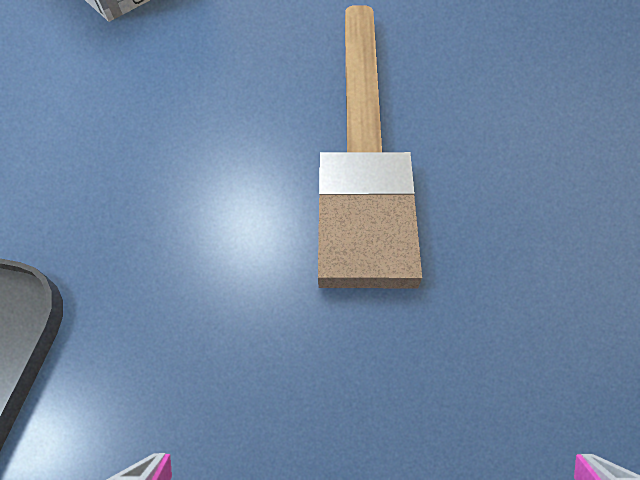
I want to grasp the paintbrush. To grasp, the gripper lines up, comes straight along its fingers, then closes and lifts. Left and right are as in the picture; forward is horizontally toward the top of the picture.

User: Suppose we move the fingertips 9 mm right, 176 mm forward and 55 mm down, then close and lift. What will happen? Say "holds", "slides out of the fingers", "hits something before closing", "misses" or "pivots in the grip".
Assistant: holds

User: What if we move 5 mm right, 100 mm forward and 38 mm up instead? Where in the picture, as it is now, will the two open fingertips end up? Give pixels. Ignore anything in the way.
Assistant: (198, 95) and (559, 89)

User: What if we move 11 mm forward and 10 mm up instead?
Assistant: (167, 415) and (579, 415)

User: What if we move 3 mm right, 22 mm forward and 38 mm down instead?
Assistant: (220, 405) and (520, 405)

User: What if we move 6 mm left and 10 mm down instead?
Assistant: (159, 467) and (536, 468)

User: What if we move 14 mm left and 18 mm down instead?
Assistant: (143, 468) and (501, 469)

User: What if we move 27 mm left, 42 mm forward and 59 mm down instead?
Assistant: (165, 366) and (421, 365)
